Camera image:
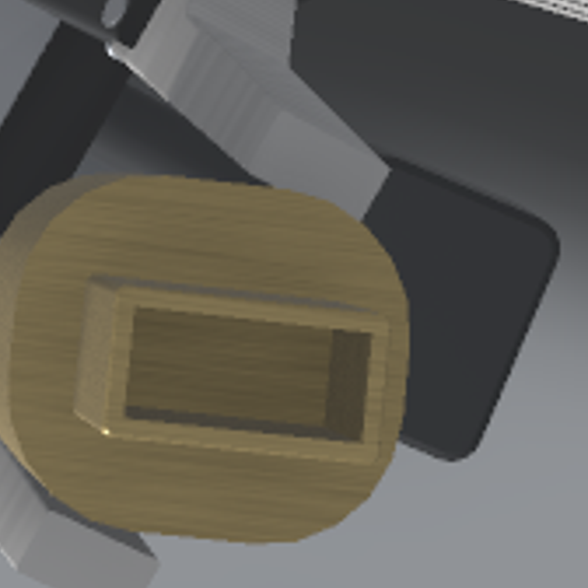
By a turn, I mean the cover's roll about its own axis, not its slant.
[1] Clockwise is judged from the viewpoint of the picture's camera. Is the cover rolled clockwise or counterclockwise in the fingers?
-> Counterclockwise

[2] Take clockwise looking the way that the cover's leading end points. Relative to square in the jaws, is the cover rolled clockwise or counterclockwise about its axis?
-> Clockwise

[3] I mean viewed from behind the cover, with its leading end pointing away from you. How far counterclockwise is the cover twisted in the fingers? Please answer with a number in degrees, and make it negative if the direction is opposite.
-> -22

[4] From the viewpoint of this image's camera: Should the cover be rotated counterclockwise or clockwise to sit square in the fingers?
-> Clockwise
